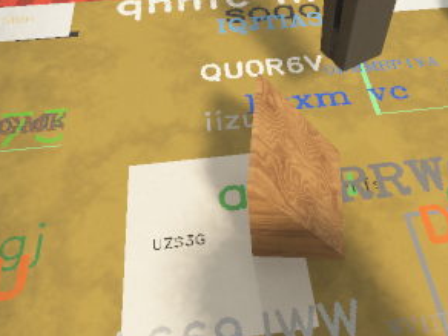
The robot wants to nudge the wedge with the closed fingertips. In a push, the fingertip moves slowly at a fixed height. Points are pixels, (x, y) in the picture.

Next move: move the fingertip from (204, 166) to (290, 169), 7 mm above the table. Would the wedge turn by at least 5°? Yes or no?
Yes
